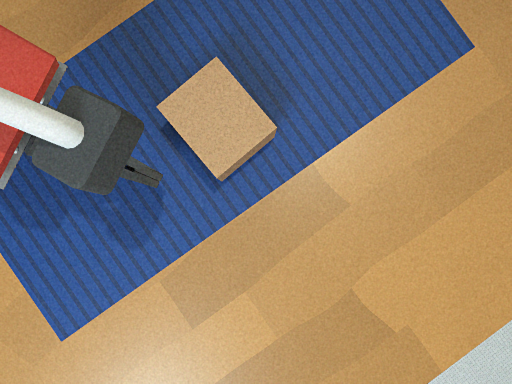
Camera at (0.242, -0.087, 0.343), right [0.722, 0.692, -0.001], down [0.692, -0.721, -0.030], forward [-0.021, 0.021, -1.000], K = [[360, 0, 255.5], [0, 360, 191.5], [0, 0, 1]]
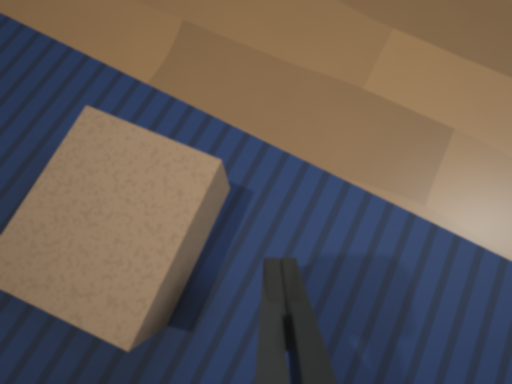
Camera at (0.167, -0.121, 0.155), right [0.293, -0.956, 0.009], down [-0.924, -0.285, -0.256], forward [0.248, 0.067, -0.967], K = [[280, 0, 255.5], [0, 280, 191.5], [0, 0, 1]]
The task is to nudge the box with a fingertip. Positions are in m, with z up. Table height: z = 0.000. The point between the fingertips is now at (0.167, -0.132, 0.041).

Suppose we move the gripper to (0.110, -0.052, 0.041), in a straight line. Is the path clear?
No

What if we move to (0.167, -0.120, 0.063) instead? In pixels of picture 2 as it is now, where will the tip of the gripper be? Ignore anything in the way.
(248, 266)

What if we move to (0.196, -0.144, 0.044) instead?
(327, 213)

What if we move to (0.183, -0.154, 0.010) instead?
(325, 254)

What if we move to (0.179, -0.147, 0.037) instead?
(321, 256)

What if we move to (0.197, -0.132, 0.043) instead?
(299, 202)

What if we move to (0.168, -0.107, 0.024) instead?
(223, 255)

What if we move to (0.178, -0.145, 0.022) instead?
(309, 258)

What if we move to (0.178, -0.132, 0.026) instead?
(282, 249)
